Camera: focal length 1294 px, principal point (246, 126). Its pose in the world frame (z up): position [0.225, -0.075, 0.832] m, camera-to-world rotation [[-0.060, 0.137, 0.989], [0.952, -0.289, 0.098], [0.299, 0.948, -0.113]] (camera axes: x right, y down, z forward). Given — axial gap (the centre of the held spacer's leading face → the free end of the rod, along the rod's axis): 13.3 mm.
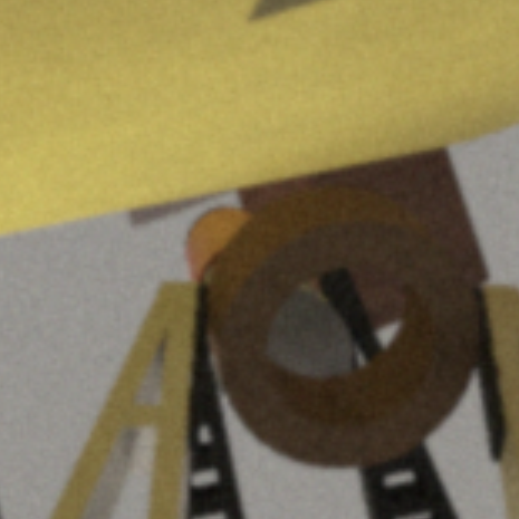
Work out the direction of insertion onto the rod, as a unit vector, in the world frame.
[0.99, 0.04, -0.13]

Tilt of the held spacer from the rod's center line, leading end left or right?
left

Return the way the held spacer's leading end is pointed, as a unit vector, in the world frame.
[0.92, 0.02, -0.39]

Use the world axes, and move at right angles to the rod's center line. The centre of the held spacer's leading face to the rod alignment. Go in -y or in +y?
-y

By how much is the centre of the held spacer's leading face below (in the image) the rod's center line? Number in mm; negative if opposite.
-9.0

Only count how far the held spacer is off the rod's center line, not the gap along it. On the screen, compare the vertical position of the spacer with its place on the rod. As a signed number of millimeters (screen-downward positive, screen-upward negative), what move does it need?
+9.0 mm

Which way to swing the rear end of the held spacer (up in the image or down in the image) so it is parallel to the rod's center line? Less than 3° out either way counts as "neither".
up

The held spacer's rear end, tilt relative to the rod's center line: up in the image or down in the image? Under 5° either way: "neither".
down

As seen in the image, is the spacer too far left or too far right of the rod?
Too far right

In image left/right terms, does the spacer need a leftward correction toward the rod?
Yes

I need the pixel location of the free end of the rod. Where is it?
(282, 357)

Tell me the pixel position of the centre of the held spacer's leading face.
(327, 302)

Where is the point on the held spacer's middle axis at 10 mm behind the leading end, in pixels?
(345, 336)

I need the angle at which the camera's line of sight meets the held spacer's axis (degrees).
26

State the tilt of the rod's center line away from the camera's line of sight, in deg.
11

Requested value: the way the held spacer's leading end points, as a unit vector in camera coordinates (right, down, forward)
[-0.15, -0.25, 0.96]

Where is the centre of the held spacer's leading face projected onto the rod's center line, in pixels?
(292, 377)

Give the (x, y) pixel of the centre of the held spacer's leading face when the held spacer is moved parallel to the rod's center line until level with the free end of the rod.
(314, 289)
